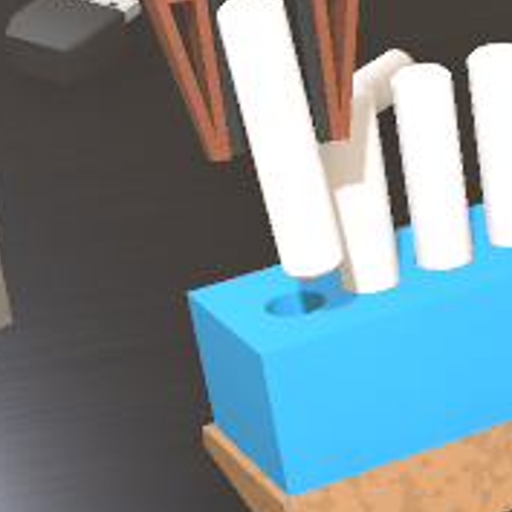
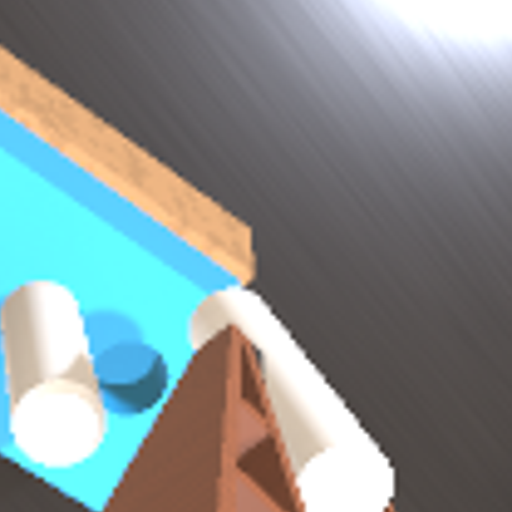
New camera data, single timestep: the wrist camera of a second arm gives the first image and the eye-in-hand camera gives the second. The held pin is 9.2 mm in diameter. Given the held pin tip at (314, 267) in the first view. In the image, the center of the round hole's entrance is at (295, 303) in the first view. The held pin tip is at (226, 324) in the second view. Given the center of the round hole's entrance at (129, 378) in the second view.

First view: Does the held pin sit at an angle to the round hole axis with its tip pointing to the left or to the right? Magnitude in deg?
Right, 4 degrees

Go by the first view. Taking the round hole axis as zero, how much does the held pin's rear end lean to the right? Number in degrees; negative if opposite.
-4

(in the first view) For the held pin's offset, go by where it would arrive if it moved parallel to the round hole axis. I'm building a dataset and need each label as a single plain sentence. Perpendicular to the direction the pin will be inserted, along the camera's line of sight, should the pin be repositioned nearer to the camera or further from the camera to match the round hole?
It should be repositioned further from the camera.
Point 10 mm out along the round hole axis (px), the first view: (284, 243)
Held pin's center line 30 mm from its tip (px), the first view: (265, 70)
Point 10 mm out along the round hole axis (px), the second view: (140, 412)
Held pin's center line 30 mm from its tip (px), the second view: (312, 446)
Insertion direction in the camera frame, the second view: [-0.23, -0.31, 0.92]
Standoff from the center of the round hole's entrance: 11 mm
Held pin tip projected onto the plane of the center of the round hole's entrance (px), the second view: (209, 291)
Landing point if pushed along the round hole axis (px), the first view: (326, 335)

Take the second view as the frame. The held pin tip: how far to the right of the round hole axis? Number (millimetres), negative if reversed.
13
